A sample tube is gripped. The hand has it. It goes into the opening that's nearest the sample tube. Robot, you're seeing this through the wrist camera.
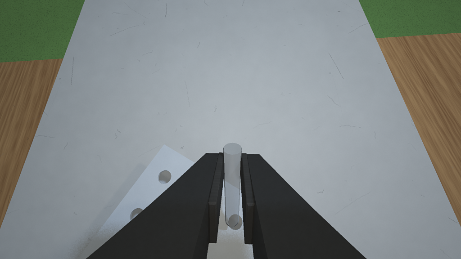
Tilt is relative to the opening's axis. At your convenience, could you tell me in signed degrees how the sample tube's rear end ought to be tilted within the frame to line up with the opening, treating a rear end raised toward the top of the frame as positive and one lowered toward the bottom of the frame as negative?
-35°

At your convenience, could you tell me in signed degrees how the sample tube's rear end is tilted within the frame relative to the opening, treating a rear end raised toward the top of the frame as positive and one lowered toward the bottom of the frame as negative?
+35°

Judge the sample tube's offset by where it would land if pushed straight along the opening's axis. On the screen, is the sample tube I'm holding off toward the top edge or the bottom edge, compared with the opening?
bottom

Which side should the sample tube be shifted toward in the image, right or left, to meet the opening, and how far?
Right, 2.6 mm

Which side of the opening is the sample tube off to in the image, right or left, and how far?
Left, 2.6 mm
